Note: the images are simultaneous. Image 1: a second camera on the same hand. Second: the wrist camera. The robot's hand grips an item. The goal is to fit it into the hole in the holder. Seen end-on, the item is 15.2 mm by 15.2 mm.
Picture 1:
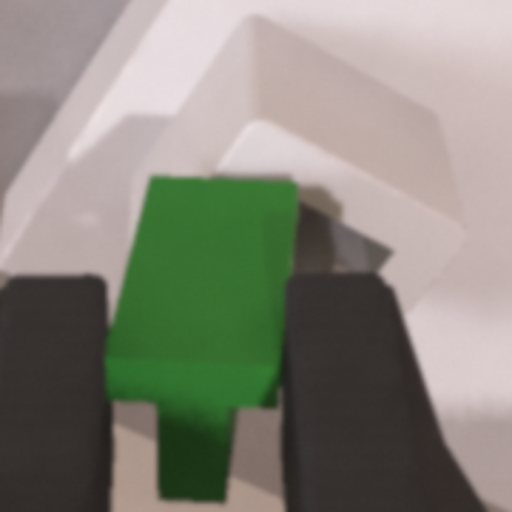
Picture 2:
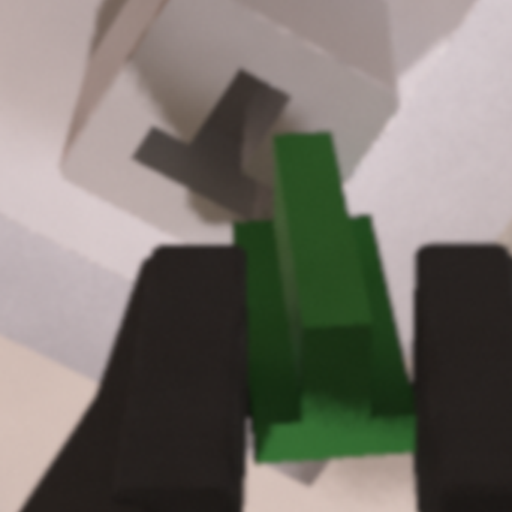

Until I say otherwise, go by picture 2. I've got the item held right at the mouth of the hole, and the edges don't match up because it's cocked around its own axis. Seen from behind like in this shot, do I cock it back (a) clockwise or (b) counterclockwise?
a
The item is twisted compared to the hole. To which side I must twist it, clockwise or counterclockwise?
Clockwise
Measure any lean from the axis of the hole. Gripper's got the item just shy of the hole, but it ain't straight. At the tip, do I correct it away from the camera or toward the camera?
Away
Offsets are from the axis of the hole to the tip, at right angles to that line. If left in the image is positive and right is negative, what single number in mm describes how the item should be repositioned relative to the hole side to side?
+8.2 mm
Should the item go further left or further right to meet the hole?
left
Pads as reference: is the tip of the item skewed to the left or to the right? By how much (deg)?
Left, 6 degrees
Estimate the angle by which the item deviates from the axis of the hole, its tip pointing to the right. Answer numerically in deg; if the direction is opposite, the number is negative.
-6
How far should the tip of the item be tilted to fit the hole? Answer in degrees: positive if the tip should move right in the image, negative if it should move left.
+6°
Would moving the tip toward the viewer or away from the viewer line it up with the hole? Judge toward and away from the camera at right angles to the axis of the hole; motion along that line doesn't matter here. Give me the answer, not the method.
Toward
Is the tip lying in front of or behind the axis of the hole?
Behind
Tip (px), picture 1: [223, 242]
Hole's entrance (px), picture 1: [296, 271]
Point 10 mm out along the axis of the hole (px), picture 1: [301, 326]
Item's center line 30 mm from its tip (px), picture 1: [195, 409]
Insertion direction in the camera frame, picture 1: [-0.05, -0.57, 0.82]
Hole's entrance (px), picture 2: [229, 137]
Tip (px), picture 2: [302, 193]
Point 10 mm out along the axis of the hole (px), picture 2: [224, 182]
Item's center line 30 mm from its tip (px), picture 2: [332, 367]
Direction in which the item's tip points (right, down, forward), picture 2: [-0.14, -0.44, 0.89]
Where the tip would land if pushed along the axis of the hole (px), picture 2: [302, 182]
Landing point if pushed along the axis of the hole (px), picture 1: [223, 229]
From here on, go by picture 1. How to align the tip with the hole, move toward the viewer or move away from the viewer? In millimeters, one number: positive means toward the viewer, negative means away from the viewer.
-6.0
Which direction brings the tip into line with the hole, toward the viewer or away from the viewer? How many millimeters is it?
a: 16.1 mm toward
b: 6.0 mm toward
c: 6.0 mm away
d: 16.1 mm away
c
